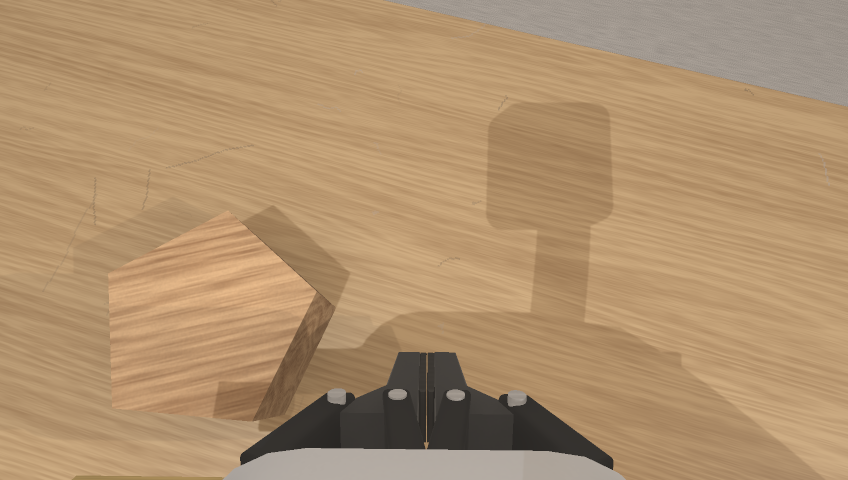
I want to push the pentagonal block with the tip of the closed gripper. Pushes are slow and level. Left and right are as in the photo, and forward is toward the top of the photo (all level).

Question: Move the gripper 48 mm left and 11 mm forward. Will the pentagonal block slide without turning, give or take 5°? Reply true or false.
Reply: true

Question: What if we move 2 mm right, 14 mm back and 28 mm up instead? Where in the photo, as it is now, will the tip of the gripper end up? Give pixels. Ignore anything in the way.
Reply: [434, 432]

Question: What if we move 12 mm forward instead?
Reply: [426, 335]
